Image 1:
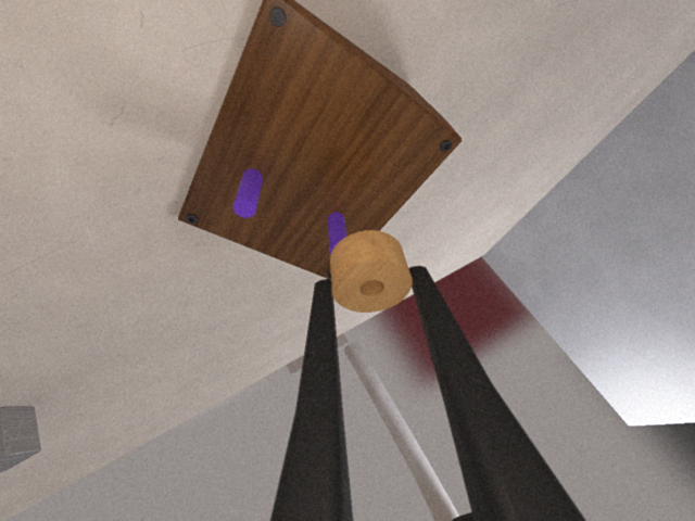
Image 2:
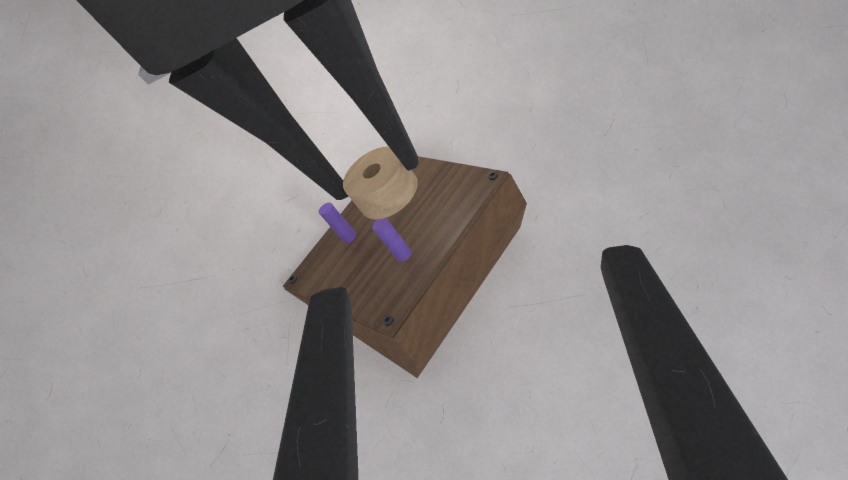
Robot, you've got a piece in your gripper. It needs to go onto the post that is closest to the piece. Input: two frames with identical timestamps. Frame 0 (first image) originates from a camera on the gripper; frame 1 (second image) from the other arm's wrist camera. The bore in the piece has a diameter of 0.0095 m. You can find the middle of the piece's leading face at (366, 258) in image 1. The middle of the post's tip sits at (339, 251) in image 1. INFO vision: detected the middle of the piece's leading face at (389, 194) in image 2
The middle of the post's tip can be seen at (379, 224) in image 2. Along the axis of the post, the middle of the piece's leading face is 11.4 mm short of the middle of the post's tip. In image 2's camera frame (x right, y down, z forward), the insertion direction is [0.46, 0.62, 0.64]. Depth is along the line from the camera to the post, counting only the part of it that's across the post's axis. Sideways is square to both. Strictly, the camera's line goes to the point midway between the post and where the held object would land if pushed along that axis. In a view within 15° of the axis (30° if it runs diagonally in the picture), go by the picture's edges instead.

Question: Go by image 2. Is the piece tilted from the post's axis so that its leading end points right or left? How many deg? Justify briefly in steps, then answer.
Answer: Leading end at (389, 194)
10 mm back along its center line: (378, 180)
If it were straight, that would be at (378, 180)
The difference has a component of 0.1 px left
At about 2.15 px/mm, that's 0.1 / 2.15 = 0.0 mm
Its tail end leans asin(0.0 / 10) = 0° that way
Final answer: 0°
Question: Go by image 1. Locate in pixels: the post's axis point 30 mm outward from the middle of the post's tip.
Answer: (344, 303)
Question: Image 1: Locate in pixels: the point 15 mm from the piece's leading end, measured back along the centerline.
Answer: (371, 285)
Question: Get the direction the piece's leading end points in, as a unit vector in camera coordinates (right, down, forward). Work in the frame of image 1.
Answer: [-0.08, -0.70, 0.71]
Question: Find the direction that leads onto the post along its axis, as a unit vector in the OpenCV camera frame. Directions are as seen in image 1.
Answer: [-0.09, -0.69, 0.72]
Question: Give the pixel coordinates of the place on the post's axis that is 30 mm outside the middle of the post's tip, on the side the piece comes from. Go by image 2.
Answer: (347, 182)
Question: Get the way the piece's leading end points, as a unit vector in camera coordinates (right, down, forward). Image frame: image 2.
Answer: [0.46, 0.62, 0.64]
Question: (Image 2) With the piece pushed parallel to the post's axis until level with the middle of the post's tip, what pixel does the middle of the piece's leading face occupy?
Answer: (400, 210)
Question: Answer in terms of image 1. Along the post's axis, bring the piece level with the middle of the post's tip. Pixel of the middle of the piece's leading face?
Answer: (363, 241)
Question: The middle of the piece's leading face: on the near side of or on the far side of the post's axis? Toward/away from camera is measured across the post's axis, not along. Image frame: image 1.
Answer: near side
